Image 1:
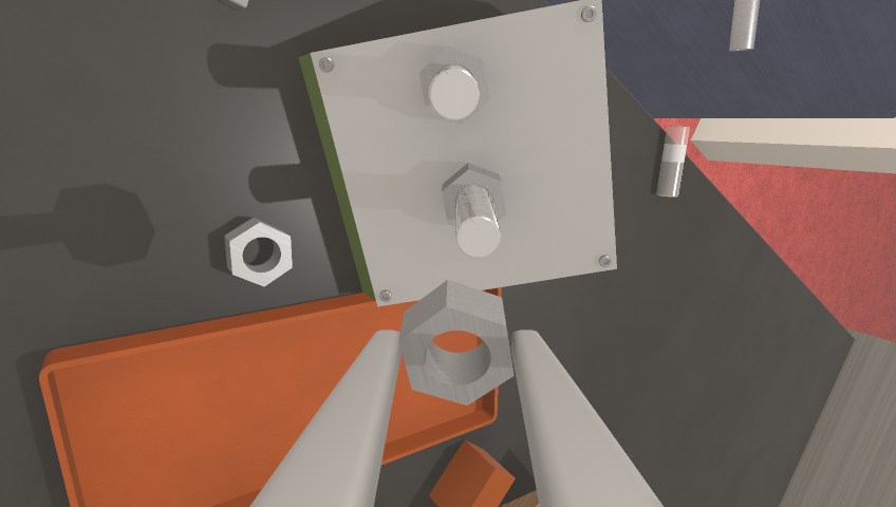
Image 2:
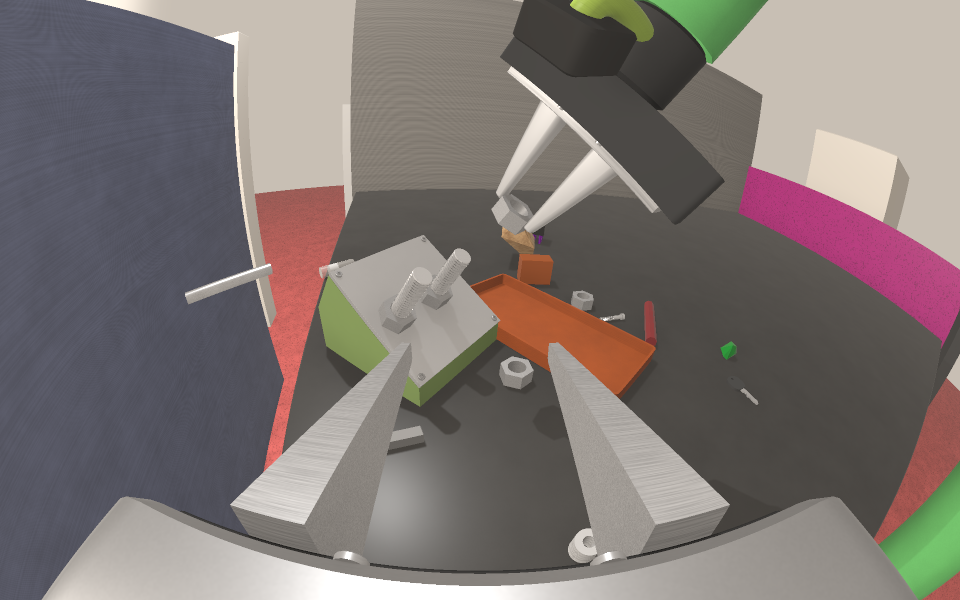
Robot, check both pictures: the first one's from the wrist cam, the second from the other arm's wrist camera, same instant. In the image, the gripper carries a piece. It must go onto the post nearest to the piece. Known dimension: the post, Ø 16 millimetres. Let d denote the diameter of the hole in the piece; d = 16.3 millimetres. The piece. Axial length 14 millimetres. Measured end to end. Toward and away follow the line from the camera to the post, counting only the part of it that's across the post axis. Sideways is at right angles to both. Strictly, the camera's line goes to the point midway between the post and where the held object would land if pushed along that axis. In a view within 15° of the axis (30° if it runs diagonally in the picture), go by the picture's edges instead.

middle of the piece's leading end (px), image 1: [457, 327]
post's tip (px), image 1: [478, 238]
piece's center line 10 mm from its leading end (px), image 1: [457, 349]
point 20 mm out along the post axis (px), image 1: [481, 259]
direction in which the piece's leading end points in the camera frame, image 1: [0.01, -0.44, 0.90]
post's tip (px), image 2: [462, 255]
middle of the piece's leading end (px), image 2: [507, 220]
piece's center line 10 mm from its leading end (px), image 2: [516, 211]
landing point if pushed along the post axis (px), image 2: [475, 260]
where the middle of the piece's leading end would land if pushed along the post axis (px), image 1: [457, 260]
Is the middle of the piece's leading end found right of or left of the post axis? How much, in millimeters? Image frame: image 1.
left, 7.8 mm
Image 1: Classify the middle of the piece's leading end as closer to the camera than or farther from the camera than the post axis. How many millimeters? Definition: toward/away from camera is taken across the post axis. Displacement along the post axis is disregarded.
farther, 8.0 mm
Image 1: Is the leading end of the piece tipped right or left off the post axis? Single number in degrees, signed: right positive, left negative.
1
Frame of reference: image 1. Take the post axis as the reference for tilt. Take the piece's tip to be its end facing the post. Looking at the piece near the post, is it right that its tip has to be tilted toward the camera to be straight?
No
